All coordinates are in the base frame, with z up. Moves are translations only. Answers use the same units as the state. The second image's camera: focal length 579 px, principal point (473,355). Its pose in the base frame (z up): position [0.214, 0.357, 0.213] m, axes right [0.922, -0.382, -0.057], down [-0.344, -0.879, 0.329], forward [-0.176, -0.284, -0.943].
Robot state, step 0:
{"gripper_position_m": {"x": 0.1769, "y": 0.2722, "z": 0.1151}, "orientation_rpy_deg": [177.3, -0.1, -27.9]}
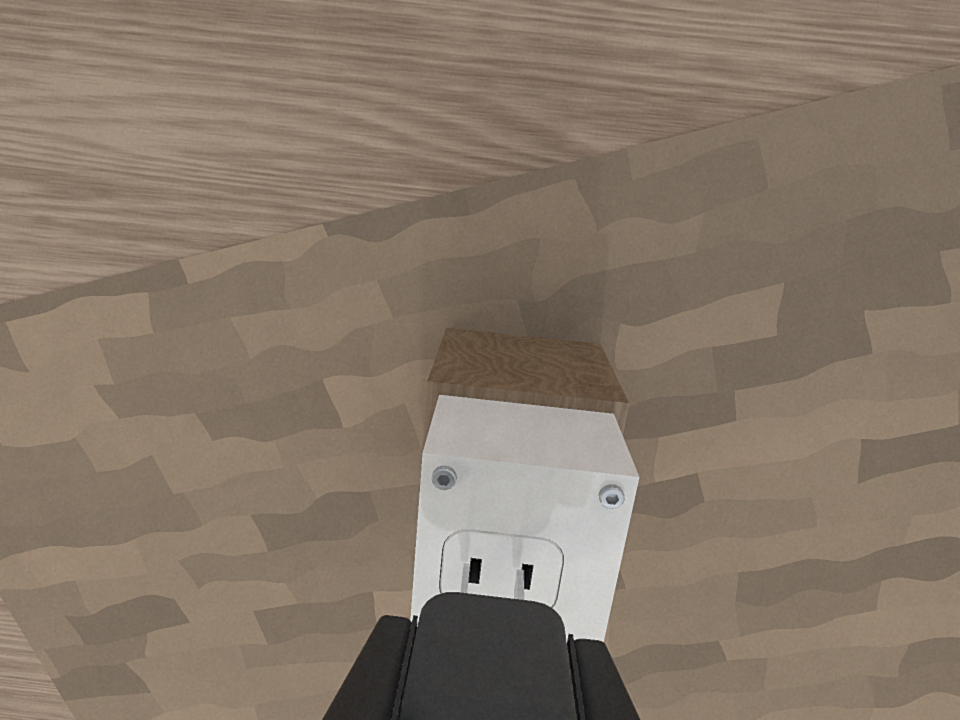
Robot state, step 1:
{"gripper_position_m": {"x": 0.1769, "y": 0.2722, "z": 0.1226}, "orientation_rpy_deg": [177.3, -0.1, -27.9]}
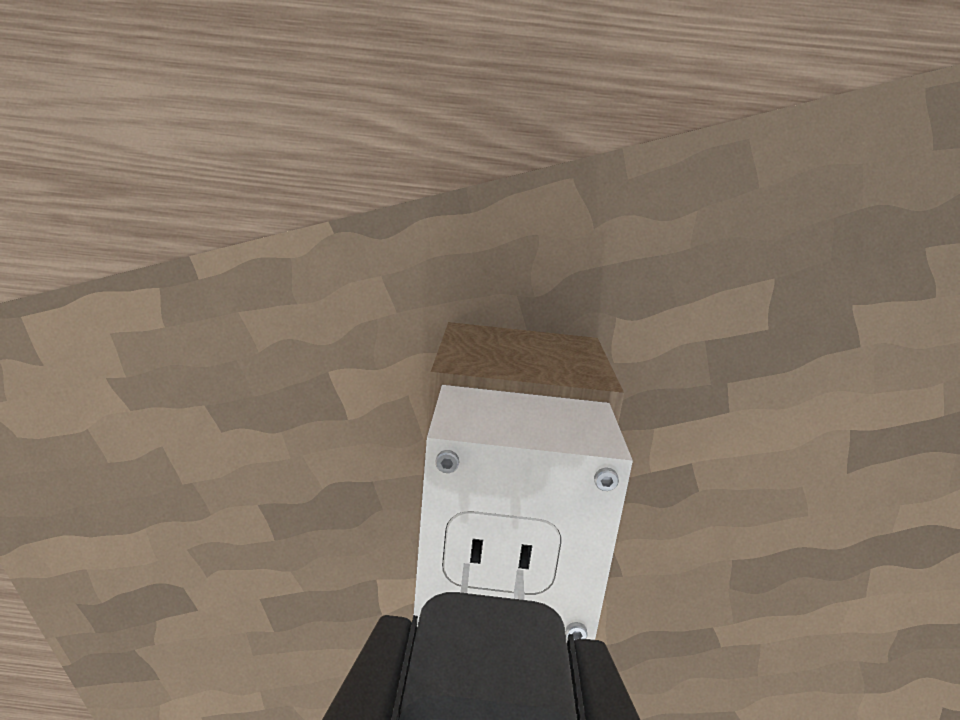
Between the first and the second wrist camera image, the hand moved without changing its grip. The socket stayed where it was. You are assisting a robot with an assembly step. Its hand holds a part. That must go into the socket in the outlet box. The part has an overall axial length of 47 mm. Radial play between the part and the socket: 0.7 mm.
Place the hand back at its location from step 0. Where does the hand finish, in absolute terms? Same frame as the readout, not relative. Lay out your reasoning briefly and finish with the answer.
Now at {"x": 0.1769, "y": 0.2722, "z": 0.1226}
Move by {"x": 0.0000, "y": 0.0000, "z": -0.0075}
x: 0.1769 + 0.0000 = 0.1769
y: 0.2722 + 0.0000 = 0.2722
z: 0.1226 - 0.0075 = 0.1151
So: {"x": 0.1769, "y": 0.2722, "z": 0.1151}
